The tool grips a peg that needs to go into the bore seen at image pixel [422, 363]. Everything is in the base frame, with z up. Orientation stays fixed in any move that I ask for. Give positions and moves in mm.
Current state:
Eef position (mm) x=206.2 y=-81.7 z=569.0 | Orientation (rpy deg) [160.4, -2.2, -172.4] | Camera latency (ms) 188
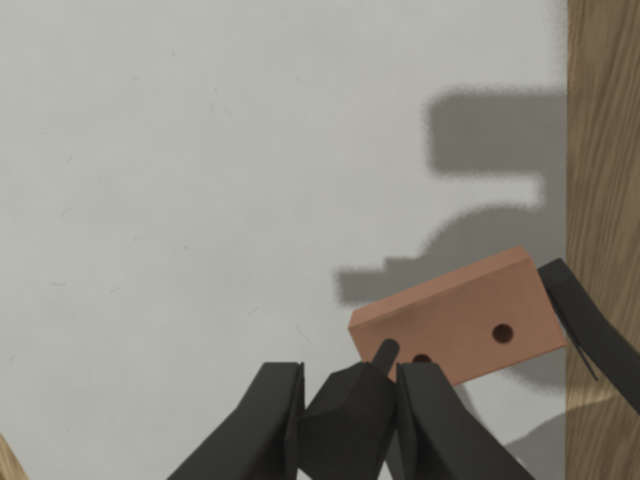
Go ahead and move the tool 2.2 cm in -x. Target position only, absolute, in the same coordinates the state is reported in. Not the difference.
x=184.2 y=-81.7 z=569.0
